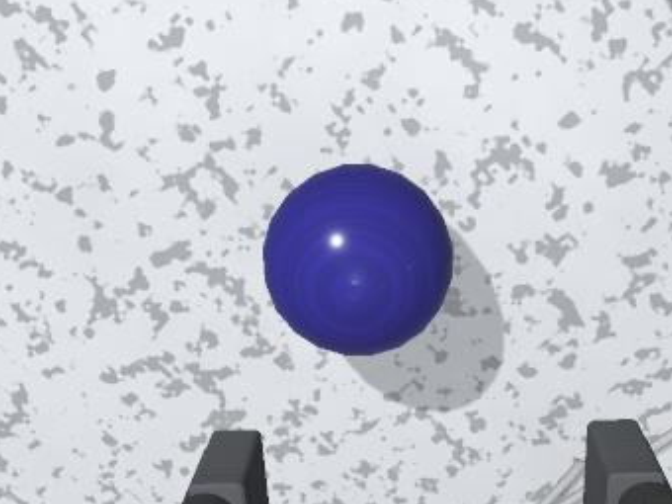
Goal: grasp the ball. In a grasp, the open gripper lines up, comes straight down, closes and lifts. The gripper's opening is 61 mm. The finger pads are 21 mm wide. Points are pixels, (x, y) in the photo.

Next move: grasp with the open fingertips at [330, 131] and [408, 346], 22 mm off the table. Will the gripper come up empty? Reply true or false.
false
